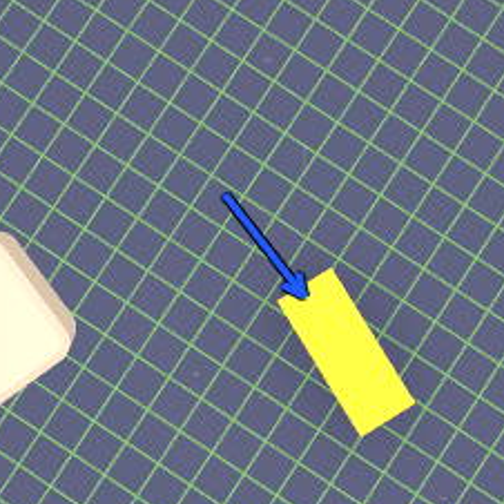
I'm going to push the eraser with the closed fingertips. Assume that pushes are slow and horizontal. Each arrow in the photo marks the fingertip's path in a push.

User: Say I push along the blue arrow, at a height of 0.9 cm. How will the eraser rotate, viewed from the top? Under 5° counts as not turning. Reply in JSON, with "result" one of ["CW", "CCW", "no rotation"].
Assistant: {"result": "no rotation"}
